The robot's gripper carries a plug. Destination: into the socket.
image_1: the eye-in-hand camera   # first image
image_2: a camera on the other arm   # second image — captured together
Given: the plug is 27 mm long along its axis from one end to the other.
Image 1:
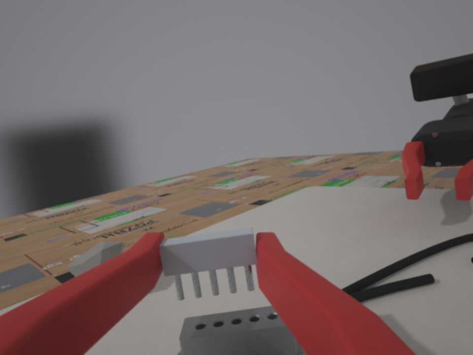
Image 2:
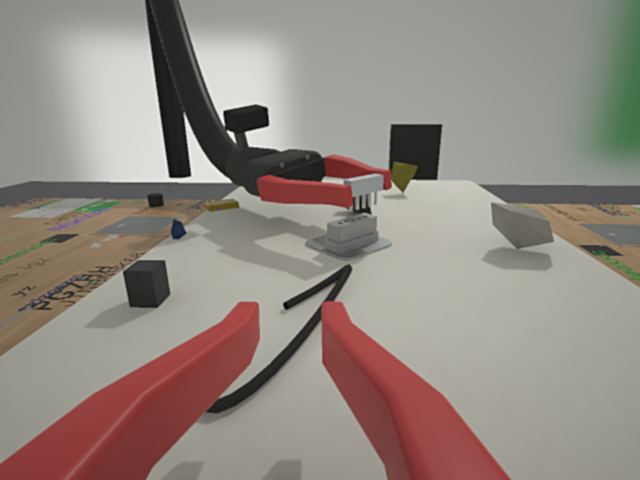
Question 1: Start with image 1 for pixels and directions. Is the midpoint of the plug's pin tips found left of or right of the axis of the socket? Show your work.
Lower end at [216, 294], socket at [236, 320]
Gap along the axis ≈ 10.9 mm
Pushed straight in, it lands at [219, 316]
Its miss has a component of 15.7 px left
Scale that way ≈ 2.24 px/mm
Offset = 15.7 / 2.24 = 7.0 mm
So: Left
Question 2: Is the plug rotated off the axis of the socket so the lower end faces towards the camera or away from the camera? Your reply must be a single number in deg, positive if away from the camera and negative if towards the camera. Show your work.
If it were straight, the plug would be seen about 64° from end-on
It's seen about 63° from end-on
Its top leans 64 - 63 = 1° towards the camera, so its lower end points away from the camera
So: +1
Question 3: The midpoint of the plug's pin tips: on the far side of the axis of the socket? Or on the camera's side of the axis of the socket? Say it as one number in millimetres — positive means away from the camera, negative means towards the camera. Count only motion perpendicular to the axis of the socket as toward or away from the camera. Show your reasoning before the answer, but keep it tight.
Image 1: lower end at [216, 294], socket at [236, 320]
Image 2: lower end at [363, 207], socket at [352, 219]
Let g be the gap along the axis, d the offset away from image 1's camera, and s the offset to the right in image 1
s ≈ -7.0 mm
In image 1 it looks 12.6 mm out along the axis: 0.86 g + 0.51 d + 0.01 s = 12.6
In image 2 it looks 9.4 mm across the axis (right is positive): 0.79 d - 0.61 s = 9.4
Solving: g = 10.9 mm, d = 6.5 mm
So: +6.5
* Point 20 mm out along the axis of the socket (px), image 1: [229, 278]
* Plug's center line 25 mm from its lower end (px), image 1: [207, 241]
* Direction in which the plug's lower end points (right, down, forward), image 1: [0.14, 0.98, 0.14]
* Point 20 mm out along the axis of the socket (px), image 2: [353, 197]
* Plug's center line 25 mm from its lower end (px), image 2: [364, 179]
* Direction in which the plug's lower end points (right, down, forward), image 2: [0.02, 0.94, 0.34]
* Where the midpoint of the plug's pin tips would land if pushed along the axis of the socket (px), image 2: [363, 219]
